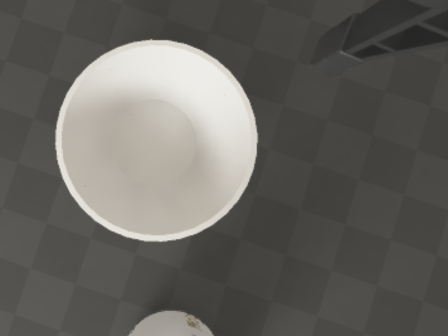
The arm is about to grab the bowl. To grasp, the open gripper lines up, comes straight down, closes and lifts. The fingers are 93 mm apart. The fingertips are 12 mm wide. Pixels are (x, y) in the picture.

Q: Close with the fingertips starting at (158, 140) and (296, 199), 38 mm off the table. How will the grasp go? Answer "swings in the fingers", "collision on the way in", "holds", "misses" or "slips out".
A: swings in the fingers
